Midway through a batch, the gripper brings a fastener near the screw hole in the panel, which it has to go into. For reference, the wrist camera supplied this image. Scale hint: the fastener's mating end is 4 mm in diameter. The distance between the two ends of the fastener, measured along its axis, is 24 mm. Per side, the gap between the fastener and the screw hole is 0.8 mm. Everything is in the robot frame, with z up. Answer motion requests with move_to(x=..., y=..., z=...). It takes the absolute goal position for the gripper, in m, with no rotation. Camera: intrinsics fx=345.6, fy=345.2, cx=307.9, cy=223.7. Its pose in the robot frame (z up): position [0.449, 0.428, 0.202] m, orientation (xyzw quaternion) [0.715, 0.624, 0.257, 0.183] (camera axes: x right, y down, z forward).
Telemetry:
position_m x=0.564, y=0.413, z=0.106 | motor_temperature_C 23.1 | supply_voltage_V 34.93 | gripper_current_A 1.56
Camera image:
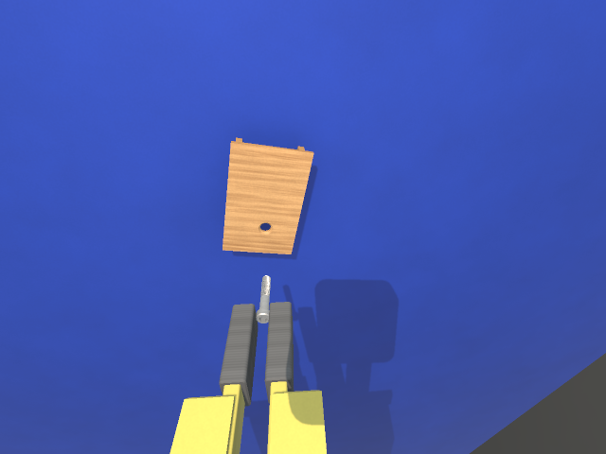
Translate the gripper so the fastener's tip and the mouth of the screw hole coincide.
move_to(x=0.554, y=0.415, z=0.080)
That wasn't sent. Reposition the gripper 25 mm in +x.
move_to(x=0.589, y=0.413, z=0.106)
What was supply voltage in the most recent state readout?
34.93 V
